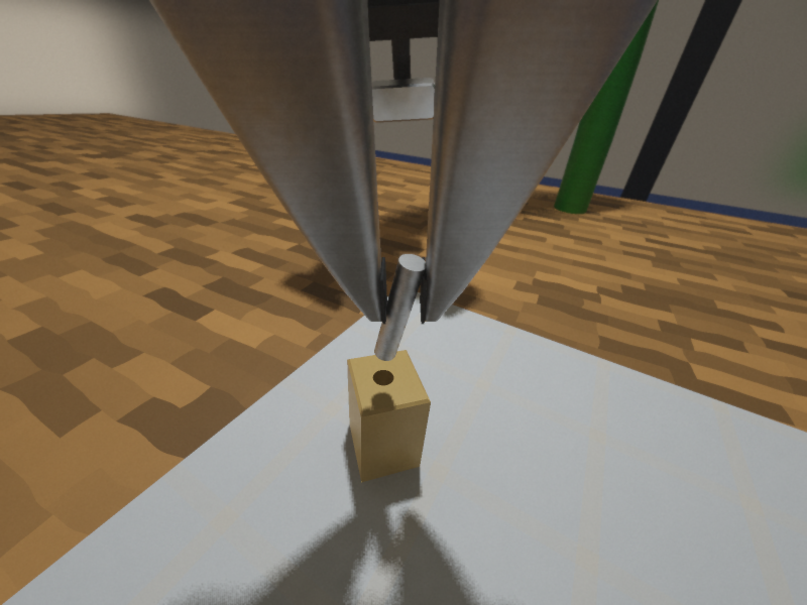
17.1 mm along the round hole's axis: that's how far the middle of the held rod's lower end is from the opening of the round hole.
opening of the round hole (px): (383, 377)
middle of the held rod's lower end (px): (385, 352)
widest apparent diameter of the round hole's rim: 21 px
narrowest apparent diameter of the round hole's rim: 16 px
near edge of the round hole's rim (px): (383, 385)
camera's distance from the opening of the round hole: 12.0 cm
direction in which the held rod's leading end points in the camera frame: [-0.23, 0.72, 0.65]
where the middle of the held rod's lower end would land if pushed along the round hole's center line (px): (383, 388)
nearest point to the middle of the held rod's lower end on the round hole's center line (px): (385, 341)
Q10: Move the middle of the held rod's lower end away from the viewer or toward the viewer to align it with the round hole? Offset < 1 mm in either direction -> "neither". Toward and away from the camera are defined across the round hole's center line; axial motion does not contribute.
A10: away
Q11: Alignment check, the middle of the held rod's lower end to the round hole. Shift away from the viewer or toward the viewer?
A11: away
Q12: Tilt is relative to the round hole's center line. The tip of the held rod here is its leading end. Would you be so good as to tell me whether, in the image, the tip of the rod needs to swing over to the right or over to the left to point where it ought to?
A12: It needs to swing 9° over to the right.
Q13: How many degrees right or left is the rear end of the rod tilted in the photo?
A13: 9° right.
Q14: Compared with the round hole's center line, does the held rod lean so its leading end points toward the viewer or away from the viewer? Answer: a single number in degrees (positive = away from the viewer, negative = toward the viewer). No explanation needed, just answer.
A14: 9
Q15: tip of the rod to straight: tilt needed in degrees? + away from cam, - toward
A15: -9°
